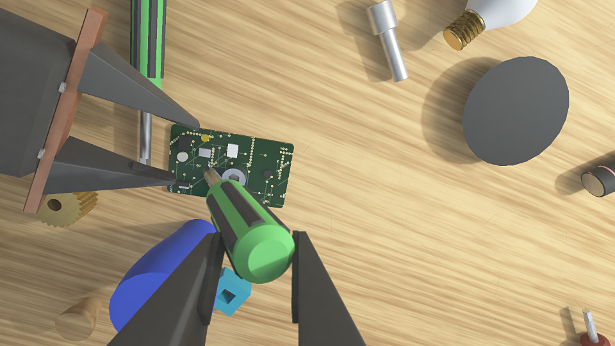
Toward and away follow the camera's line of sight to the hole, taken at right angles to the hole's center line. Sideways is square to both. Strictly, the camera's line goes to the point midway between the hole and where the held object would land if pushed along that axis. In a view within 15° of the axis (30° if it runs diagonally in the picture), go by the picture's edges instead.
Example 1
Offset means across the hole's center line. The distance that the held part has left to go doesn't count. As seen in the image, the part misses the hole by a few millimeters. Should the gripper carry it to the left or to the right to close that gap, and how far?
To the right, 16 mm
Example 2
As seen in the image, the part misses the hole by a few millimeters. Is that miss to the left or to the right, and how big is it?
To the left, 16 mm
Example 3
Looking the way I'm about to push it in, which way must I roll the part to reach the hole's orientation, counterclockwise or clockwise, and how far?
Clockwise, 11.3°.
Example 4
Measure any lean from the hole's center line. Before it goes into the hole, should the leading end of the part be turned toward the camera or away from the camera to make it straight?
toward
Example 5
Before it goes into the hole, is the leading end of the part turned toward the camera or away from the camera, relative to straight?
away
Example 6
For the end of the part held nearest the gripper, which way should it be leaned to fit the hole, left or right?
left
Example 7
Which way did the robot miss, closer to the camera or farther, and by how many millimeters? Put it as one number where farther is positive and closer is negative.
-10 mm
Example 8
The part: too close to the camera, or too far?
Too close
